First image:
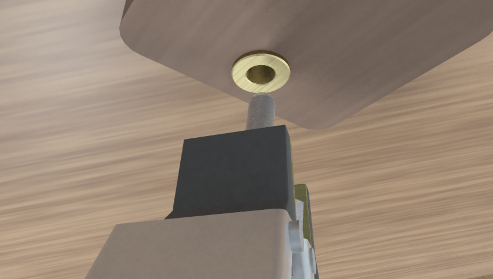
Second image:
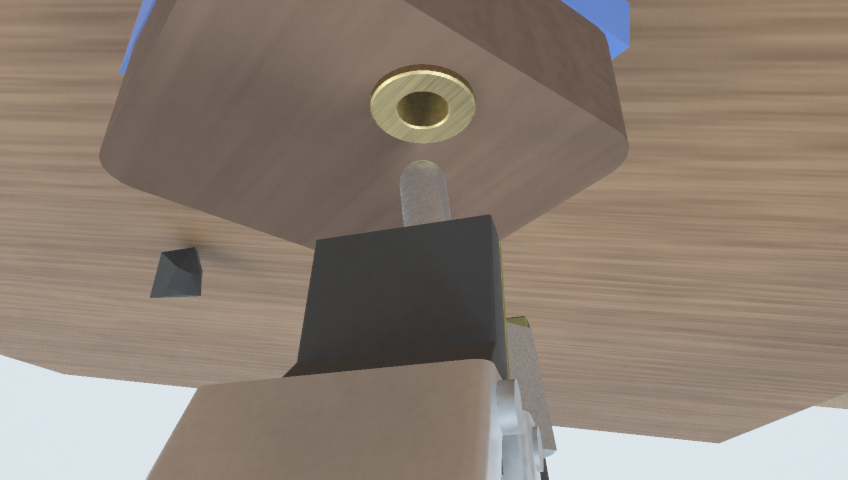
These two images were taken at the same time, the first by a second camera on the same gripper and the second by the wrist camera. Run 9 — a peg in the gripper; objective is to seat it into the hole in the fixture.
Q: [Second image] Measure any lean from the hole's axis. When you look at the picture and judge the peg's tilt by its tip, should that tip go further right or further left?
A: The tip should go further right.
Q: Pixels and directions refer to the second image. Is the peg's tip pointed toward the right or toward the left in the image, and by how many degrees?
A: Toward the left, 6.1°
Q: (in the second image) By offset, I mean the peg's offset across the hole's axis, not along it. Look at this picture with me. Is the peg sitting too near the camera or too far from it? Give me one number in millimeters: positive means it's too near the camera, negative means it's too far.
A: -2.8 mm
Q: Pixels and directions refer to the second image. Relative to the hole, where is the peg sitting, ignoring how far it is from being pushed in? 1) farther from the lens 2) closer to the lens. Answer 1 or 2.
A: 1
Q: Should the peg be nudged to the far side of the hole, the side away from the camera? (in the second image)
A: No
